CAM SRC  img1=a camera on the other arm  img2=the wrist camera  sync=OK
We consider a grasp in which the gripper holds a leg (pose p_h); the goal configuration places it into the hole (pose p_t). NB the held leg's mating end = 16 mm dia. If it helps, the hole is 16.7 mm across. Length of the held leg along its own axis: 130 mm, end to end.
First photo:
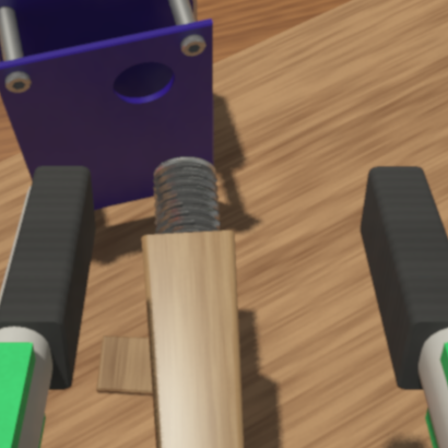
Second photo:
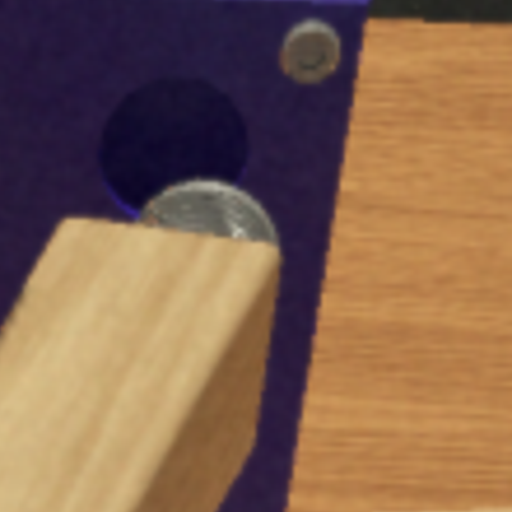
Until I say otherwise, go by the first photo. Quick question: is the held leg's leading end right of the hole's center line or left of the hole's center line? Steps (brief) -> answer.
Tip at (184, 172), hole at (143, 83)
Gap along the axis ≈ 29.6 mm
Pushed straight in, it lands at (158, 80)
Its miss has a component of 14.6 px right
Scale that way ≈ 3.79 px/mm
Offset = 14.6 / 3.79 = 3.9 mm
Answer: right
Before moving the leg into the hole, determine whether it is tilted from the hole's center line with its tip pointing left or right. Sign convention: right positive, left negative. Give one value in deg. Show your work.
Tip at (184, 172)
50 mm back along its center line: (195, 366)
If it were straight, that would be at (238, 359)
The difference has a component of 43.2 px left
At about 4.52 px/mm, that's 43.2 / 4.52 = 9.6 mm
Its tail end leans asin(9.6 / 50) = 11° that way, so its tip points right
Answer: 11
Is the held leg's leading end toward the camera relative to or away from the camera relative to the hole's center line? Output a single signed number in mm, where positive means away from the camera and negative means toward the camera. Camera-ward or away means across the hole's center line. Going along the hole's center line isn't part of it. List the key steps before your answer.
The first photo: tip at (184, 172), hole at (143, 83)
The second photo: tip at (204, 254), hole at (173, 152)
Let g be the gap along the axis, d the offset away from the first photo's camera, and s the offset to the right in the first photo
s ≈ 3.8 mm
In the first photo it looks 23.8 mm out along the axis: 0.79 g + 0.61 d - 0.01 s = 23.8
In the second photo it looks 9.9 mm out along the axis: 0.32 g + 0.95 d - 0.05 s = 9.9
Solving: g = 29.7 mm, d = 0.6 mm
Answer: 0.6
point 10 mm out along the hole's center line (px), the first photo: (152, 113)
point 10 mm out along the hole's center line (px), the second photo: (170, 183)
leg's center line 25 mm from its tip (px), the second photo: (150, 350)
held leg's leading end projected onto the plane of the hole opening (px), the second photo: (207, 156)
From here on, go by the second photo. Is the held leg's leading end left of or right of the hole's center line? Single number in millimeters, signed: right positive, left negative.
3.9
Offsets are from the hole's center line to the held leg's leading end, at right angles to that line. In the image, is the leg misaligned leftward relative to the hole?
No
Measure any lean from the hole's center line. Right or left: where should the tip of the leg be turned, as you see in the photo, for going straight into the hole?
left
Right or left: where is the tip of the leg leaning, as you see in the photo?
right
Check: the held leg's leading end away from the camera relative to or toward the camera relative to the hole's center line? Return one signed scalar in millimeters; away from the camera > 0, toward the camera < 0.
0.5
